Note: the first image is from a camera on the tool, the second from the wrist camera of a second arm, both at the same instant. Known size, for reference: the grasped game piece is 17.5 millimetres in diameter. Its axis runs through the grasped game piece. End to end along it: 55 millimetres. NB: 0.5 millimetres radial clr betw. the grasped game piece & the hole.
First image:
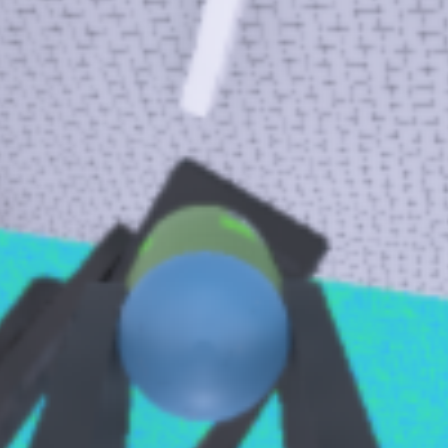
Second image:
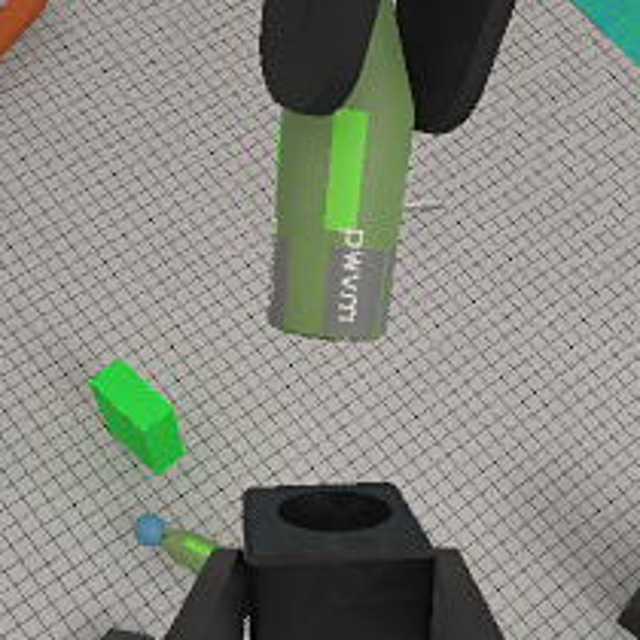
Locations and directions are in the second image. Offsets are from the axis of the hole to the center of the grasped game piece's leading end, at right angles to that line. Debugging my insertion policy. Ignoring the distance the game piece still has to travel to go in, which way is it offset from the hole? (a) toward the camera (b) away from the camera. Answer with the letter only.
b
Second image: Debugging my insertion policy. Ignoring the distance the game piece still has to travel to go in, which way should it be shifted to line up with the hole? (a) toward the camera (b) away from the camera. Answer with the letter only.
a
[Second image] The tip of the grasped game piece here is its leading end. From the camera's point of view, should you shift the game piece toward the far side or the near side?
The near side
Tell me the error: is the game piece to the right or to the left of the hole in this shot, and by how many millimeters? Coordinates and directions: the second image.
To the left, 1.3 millimeters
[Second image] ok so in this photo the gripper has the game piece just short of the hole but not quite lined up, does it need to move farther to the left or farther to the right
farther to the right
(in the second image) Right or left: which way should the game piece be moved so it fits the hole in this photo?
right
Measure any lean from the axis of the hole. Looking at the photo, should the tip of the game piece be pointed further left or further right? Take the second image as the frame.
It should be pointed further right.
